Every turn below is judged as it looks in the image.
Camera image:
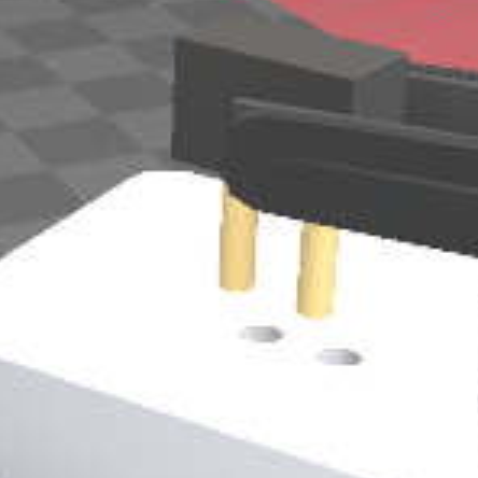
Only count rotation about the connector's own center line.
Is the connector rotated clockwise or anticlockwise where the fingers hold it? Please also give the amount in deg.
11° clockwise

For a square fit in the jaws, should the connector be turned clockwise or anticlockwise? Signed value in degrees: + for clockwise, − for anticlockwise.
-11
